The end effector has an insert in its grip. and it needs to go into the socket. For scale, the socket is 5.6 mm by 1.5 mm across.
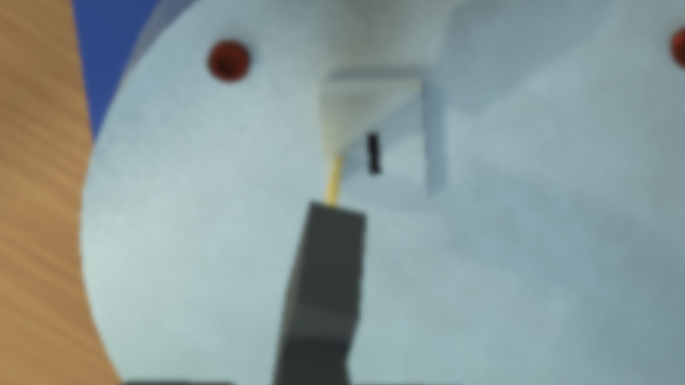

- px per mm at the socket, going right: 8.7
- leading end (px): (334, 172)

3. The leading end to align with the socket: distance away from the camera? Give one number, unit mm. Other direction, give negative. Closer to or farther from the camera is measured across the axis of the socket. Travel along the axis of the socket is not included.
-3

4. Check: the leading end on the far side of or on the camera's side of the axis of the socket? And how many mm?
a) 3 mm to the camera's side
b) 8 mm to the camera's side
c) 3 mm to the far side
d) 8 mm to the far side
c
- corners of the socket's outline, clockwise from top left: (366, 132), (379, 132), (381, 174), (369, 175)
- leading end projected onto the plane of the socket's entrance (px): (334, 171)
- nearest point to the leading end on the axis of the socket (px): (374, 154)
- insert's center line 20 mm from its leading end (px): (322, 282)

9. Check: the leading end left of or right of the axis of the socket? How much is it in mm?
4 mm left

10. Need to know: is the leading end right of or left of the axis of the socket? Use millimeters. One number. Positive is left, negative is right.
4
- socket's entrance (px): (374, 153)
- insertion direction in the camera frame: [0.09, -0.35, 0.93]

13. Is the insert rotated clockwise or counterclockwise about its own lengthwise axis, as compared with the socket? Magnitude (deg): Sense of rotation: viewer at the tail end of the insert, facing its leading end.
17° clockwise

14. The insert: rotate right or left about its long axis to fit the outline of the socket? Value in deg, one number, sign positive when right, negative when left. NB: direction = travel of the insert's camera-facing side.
-17

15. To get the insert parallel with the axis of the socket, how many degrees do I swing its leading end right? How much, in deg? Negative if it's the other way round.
0
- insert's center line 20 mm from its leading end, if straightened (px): (322, 282)
